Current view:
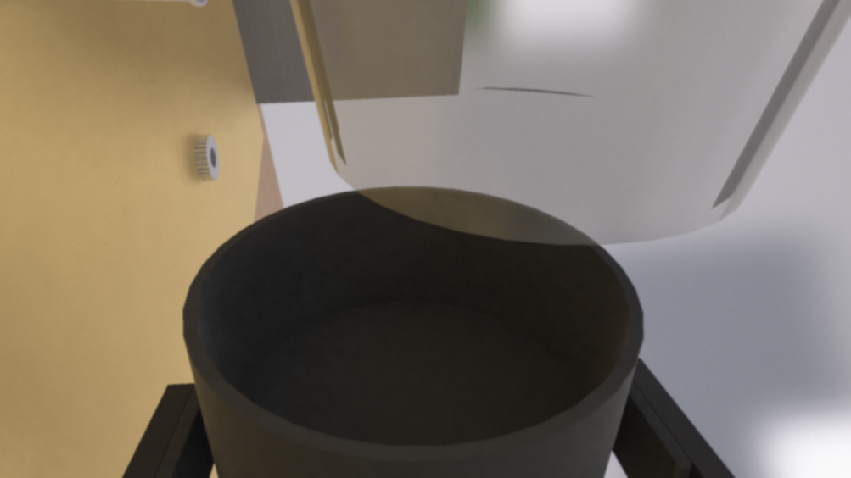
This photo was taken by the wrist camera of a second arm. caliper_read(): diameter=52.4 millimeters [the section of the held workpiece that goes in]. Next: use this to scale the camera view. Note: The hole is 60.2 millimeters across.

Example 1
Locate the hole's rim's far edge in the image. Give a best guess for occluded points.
(432, 190)
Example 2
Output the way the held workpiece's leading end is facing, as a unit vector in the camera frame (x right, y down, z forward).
[-0.02, 0.87, 0.49]
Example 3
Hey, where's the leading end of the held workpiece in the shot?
(527, 144)
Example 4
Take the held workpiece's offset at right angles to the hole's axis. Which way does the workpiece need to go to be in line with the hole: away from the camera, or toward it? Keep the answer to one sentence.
It needs to go toward the camera.
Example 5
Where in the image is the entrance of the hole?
(414, 276)
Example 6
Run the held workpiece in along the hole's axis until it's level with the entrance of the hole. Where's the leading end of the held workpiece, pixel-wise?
(512, 268)
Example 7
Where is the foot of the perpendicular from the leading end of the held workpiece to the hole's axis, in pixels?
(416, 149)
